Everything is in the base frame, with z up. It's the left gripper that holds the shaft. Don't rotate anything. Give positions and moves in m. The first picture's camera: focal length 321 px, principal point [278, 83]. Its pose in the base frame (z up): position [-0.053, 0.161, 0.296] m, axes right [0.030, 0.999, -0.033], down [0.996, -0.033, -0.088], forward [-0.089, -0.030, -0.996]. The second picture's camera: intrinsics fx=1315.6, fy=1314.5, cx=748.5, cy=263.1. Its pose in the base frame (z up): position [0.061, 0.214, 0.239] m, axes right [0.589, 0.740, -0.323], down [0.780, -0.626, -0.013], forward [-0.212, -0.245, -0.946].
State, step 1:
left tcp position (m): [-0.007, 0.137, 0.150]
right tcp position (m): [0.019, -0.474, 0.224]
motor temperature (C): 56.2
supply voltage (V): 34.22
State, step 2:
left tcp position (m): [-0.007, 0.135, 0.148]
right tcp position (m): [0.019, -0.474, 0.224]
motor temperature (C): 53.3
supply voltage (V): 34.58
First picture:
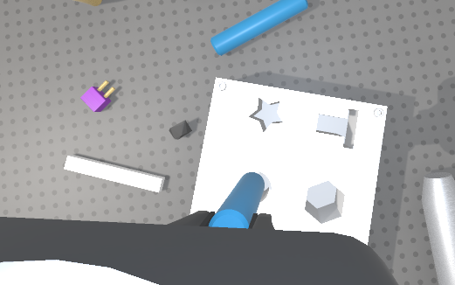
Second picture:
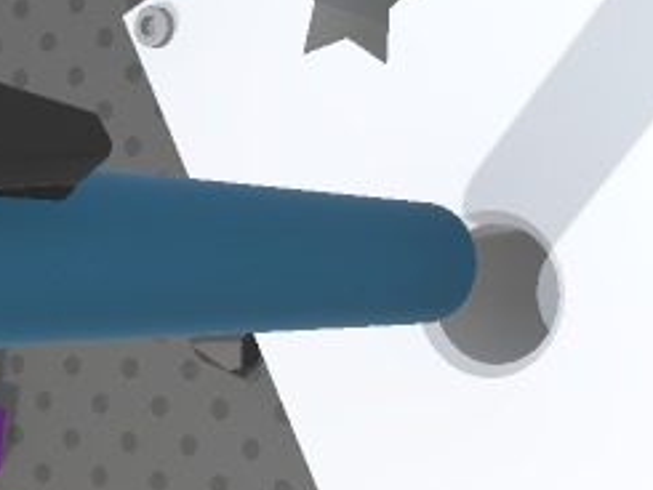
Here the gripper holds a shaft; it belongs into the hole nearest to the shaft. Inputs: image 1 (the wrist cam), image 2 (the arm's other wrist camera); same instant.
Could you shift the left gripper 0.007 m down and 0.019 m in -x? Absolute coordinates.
[-0.026, 0.135, 0.141]

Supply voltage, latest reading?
34.58 V

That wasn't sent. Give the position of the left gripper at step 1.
[-0.007, 0.137, 0.150]
